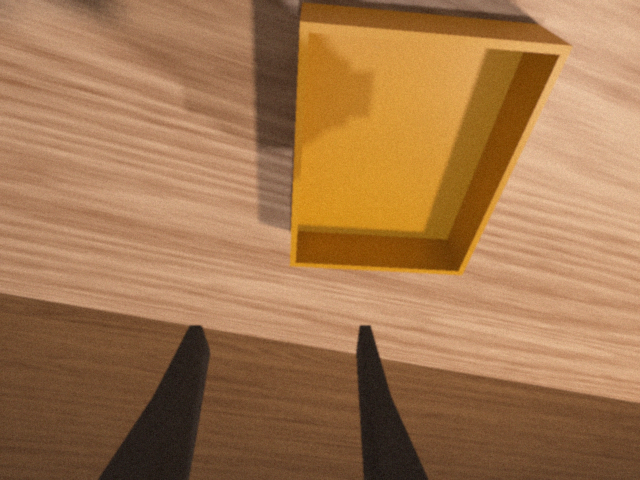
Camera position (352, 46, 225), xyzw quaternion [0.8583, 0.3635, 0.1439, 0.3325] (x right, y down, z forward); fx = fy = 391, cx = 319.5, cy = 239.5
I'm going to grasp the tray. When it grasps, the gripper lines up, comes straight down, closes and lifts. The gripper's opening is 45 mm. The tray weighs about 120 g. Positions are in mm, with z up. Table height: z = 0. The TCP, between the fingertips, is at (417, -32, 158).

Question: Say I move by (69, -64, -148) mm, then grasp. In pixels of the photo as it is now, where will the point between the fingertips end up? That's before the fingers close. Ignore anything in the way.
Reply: (306, 238)

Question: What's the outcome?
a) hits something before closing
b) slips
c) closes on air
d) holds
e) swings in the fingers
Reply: a

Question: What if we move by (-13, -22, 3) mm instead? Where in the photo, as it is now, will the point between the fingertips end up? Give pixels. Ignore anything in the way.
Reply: (198, 357)

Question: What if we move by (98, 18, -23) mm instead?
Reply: (478, 367)

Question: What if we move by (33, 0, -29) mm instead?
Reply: (349, 308)

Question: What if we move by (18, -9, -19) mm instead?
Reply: (305, 323)

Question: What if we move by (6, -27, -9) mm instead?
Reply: (245, 354)

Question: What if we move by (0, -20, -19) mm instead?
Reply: (247, 315)

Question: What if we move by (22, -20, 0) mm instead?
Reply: (291, 386)
